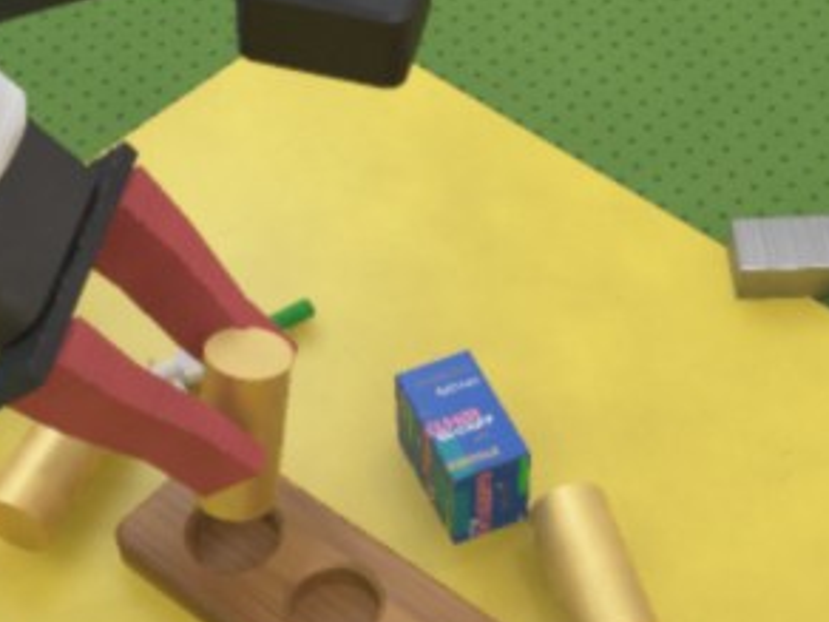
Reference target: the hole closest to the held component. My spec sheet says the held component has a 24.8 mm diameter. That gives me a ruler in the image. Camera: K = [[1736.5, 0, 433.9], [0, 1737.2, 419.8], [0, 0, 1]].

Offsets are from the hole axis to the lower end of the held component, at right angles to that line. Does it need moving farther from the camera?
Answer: No.
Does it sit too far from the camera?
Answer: Yes.
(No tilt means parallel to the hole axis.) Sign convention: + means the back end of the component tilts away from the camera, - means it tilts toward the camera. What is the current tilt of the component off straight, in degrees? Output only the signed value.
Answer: +13
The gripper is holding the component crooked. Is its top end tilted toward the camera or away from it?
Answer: away
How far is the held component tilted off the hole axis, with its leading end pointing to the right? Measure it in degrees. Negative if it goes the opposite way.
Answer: -12
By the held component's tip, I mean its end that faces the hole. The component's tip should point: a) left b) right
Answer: b
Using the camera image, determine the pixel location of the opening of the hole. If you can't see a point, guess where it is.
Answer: (234, 531)
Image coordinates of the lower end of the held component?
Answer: (235, 493)
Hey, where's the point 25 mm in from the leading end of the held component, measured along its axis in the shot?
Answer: (241, 426)
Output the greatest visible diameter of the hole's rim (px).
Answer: 89 px
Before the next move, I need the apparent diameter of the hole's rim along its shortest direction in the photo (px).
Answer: 72 px
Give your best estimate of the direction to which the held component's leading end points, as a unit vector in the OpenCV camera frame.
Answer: [-0.14, 0.79, 0.59]
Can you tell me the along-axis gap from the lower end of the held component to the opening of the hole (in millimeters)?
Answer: 10 mm
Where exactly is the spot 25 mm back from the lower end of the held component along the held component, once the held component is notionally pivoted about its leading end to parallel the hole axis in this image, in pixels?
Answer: (225, 442)
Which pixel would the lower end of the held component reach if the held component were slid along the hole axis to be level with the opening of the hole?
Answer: (238, 512)
